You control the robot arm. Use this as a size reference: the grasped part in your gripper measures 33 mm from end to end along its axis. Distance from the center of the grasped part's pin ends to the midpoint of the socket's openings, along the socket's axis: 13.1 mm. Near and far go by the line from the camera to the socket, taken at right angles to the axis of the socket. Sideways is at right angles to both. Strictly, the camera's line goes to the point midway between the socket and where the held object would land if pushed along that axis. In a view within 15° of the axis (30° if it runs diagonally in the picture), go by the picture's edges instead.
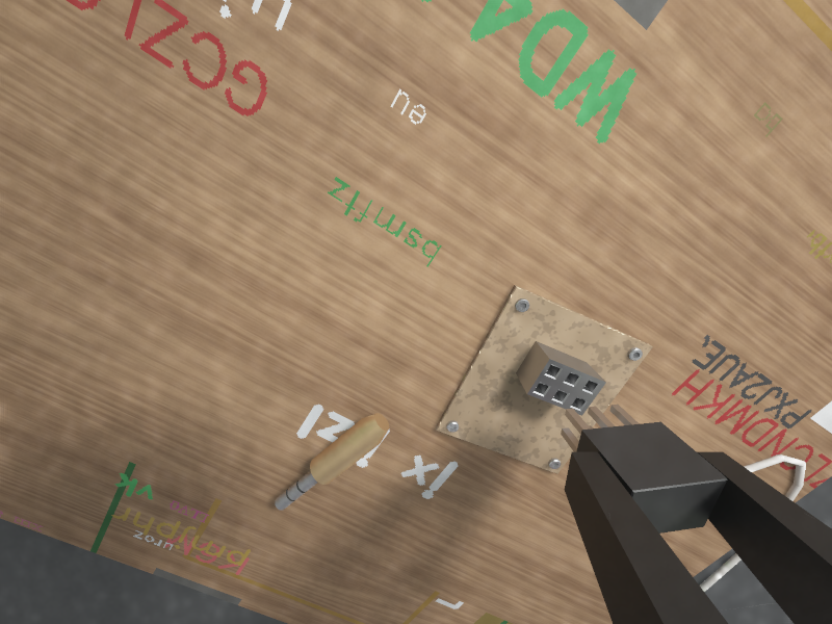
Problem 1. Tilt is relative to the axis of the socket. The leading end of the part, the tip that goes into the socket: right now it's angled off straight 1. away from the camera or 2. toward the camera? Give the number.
2

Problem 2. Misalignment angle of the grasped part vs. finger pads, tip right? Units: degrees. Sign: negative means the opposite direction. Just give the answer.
-8

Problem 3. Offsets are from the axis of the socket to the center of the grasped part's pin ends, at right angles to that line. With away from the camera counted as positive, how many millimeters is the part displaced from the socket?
4.3 mm

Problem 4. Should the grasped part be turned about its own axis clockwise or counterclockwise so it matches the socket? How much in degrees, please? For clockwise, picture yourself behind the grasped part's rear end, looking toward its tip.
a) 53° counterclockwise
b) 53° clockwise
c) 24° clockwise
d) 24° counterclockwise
c

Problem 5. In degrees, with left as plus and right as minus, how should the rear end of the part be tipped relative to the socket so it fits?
+4°

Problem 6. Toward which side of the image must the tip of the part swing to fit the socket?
Right
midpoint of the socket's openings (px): (566, 388)
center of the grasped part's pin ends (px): (589, 419)
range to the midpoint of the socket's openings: 13.8 cm
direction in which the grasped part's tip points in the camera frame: [-0.14, -0.38, 0.91]
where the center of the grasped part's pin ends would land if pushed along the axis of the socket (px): (571, 396)
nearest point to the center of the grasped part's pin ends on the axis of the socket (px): (583, 410)
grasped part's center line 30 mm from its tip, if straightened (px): (647, 496)
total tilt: 8°
